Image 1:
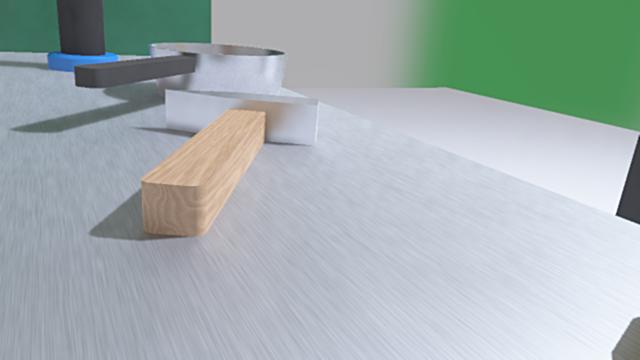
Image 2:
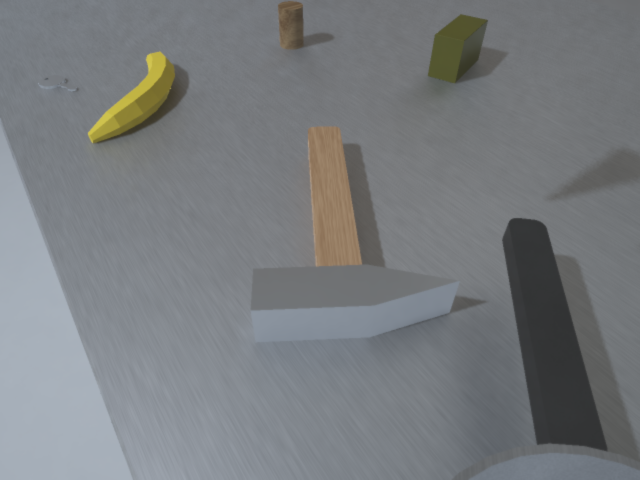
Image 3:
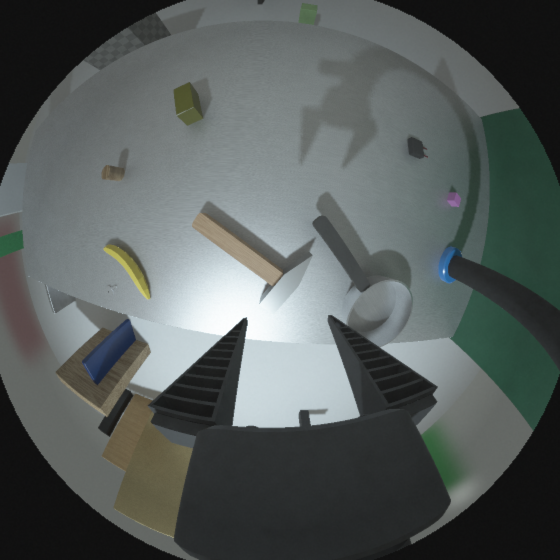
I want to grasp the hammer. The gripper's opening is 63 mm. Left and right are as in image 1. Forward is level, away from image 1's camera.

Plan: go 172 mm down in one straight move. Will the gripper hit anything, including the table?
Yes
